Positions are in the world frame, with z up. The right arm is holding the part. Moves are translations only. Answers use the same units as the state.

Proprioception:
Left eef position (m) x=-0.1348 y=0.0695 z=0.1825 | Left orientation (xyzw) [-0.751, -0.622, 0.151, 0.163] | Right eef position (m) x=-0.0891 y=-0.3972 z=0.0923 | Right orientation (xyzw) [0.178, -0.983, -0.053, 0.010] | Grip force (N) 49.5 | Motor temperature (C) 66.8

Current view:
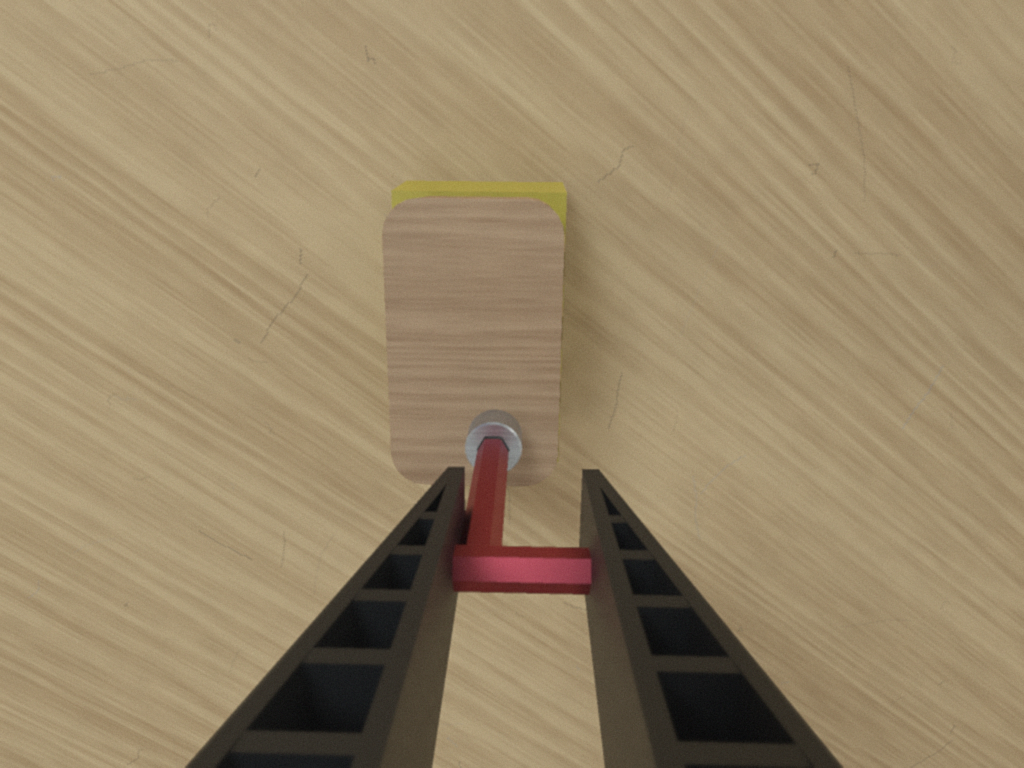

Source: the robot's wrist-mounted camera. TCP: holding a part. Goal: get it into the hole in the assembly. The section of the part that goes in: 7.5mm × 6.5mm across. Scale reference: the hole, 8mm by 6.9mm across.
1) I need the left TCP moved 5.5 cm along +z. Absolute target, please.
x=-0.1348 y=0.0695 z=0.2375
